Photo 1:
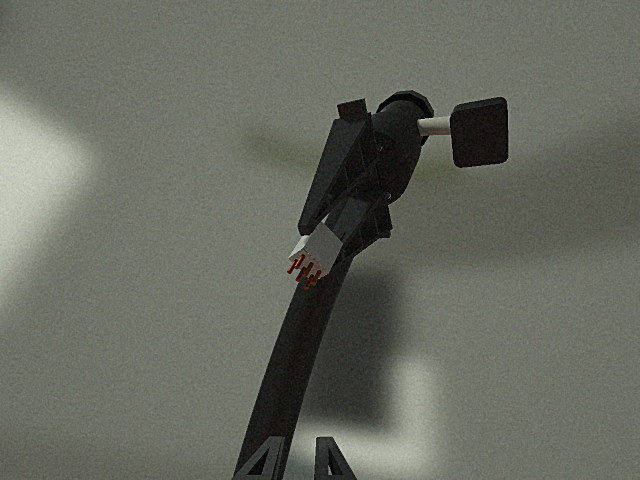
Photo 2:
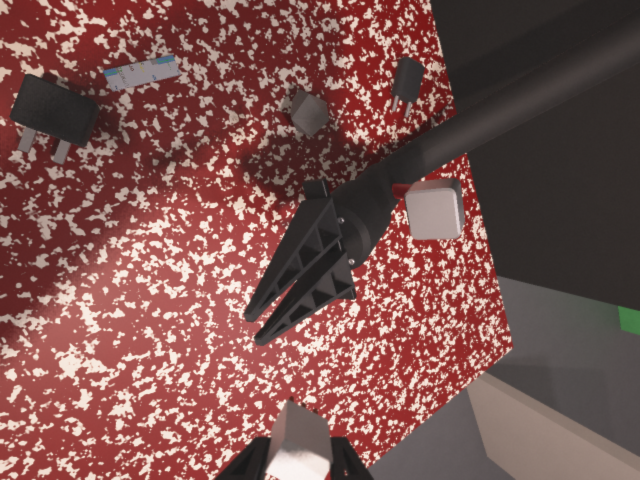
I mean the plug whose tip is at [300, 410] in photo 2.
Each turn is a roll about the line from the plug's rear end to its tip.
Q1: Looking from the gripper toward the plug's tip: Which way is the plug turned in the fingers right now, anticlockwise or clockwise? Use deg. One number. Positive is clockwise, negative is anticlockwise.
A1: +29
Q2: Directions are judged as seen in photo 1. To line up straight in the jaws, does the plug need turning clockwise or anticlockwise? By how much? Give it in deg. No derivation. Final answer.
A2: 29° clockwise
